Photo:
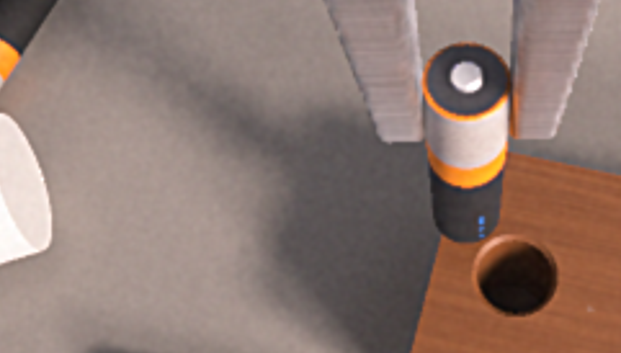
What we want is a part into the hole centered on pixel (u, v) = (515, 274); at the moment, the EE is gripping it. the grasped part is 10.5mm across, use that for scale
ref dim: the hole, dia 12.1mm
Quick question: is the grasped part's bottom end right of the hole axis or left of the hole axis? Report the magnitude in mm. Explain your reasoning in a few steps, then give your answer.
Tip at (466, 212), hole at (515, 274)
Gap along the axis ≈ 6.6 mm
Pushed straight in, it lands at (466, 226)
Its miss has a component of 49.3 px left
Scale that way ≈ 6.26 px/mm
Offset = 49.3 / 6.26 = 7.9 mm
=> left, 7.9 mm
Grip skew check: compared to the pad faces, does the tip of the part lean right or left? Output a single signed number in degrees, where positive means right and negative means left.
-1
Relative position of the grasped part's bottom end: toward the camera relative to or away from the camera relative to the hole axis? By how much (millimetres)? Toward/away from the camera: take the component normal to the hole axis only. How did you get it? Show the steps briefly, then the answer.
Tip at (466, 212), hole at (515, 274)
Gap along the axis ≈ 6.6 mm
Pushed straight in, it lands at (466, 226)
Its miss has a component of 46.5 px away from the camera
Scale that way ≈ 5.99 px/mm
Offset = 46.5 / 5.99 = 7.8 mm
=> away, 7.8 mm
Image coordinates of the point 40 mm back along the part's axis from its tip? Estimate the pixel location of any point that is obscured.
(466, 95)
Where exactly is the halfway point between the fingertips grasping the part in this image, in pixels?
(467, 119)
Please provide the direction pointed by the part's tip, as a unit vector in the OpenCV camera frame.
[0.01, 0.43, 0.90]
